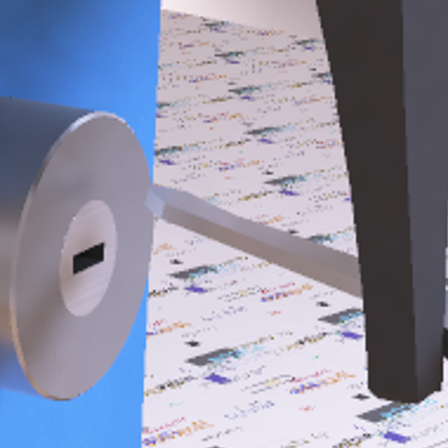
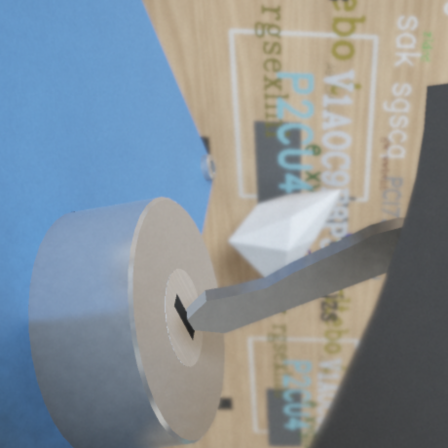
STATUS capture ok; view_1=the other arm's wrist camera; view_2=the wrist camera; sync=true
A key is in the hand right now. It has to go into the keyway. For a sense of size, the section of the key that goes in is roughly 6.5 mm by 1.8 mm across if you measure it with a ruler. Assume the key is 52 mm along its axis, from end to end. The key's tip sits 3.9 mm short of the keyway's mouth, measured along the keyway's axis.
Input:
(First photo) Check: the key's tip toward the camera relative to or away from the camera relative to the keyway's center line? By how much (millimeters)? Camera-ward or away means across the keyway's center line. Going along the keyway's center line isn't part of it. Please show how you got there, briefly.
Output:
The first photo: tip at [150, 194], keyway at [88, 258]
The second photo: tip at [190, 319], keyway at [184, 317]
Let g be the gap along the axis, d the offset away from the first photo's camera, and s the offset downward in the first photo
s ≈ -7.8 mm
In the first photo it looks 5.3 mm out along the axis: 0.89 g + 0.46 d + 0.01 s = 5.3
In the second photo it looks 0.3 mm across the axis (down is positive): -0.87 d - 0.49 s = 0.3
Solving: g = 4.0 mm, d = 4.0 mm
Final answer: away, 4.0 mm
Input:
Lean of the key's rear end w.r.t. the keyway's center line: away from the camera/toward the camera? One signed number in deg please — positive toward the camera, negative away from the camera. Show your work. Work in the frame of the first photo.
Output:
If it were straight, the key would be seen about 64° from end-on
It's seen about 71° from end-on
Its rear end leans 71 - 64 = 7° away from the camera, so its tip points toward the camera
Final answer: -7
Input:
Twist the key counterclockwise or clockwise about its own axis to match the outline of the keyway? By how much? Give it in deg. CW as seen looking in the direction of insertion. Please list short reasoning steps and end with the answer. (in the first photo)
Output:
Across its tip, its midline runs from [148, 202] to [152, 186]
Matched to the keyway, that would run from [148, 202] to [152, 186]
So it's rolled about 0°
Final answer: 0°
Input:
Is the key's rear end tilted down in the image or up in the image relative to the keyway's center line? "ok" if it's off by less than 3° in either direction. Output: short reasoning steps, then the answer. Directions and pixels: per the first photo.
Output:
Tip at [150, 194]
30 mm back along its center line: [406, 296]
If it were straight, that would be at [412, 239]
The difference has a component of 57.1 px down in the image
At about 9.79 px/mm, that's 57.1 / 9.79 = 5.8 mm
Its rear end leans asin(5.8 / 30) = 11° that way, so its tip points up in the image
Final answer: down
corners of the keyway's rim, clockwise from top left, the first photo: [72, 255], [104, 241], [103, 260], [72, 275]
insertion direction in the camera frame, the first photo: [-0.89, -0.18, 0.42]
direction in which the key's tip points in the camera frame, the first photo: [-0.88, -0.37, 0.28]
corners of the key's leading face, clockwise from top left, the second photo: [186, 308], [193, 319], [194, 330], [187, 319]
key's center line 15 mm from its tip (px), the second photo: [311, 274]
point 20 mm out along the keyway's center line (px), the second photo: [337, 293]
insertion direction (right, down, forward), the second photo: [-0.98, 0.16, 0.10]
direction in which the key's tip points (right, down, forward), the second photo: [-0.94, 0.35, -0.03]
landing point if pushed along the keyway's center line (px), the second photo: [158, 324]
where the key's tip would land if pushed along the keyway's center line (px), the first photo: [117, 189]
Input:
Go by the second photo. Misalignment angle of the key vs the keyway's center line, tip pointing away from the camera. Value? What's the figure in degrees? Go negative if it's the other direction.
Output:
-6
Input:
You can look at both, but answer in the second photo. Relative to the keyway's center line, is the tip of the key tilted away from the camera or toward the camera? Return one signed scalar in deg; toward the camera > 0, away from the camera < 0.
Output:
6
